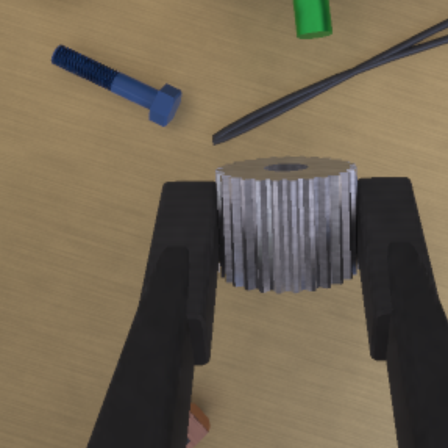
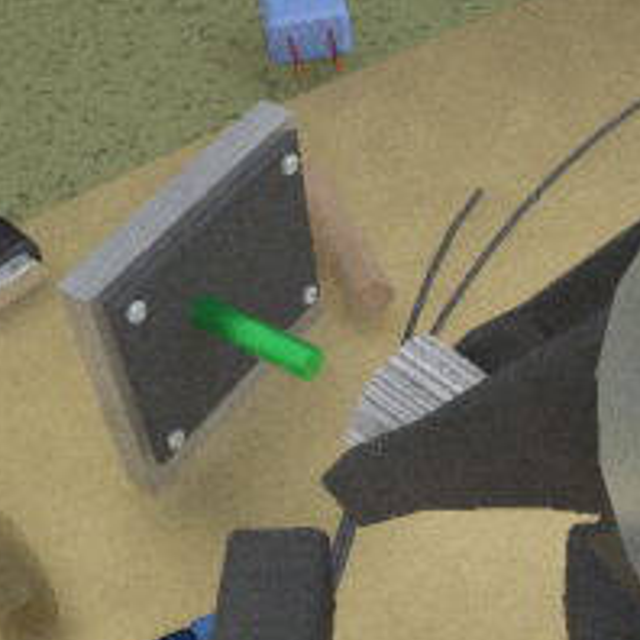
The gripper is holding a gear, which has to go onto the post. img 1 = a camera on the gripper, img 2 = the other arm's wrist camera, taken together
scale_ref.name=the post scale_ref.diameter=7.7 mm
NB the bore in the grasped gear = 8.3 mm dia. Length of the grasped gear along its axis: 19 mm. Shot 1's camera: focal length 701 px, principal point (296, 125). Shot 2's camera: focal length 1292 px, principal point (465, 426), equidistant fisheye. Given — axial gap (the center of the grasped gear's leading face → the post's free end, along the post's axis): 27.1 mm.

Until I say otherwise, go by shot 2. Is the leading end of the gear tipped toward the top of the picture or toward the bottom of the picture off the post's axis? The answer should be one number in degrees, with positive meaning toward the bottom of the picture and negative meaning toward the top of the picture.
-9.1
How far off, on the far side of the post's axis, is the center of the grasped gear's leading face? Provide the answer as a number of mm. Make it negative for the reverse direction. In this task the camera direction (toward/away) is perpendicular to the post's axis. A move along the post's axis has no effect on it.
-20.1
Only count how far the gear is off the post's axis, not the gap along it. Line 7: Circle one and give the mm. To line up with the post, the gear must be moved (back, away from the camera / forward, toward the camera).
Back, away from the camera, 20.1 mm
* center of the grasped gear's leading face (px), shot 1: (286, 167)
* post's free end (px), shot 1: (314, 35)
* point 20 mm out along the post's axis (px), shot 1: (325, 128)
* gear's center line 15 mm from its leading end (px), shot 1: (288, 246)
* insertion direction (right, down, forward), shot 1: [-0.11, -0.99, 0.05]
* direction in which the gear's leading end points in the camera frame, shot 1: [-0.03, -0.99, -0.11]
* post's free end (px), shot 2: (313, 365)
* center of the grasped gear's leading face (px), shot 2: (389, 390)
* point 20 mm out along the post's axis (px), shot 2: (391, 403)
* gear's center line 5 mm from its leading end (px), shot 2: (409, 405)
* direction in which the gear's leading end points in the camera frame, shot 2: [-0.79, -0.56, 0.24]
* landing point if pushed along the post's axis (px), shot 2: (276, 336)
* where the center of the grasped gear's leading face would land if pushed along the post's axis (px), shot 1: (270, 22)
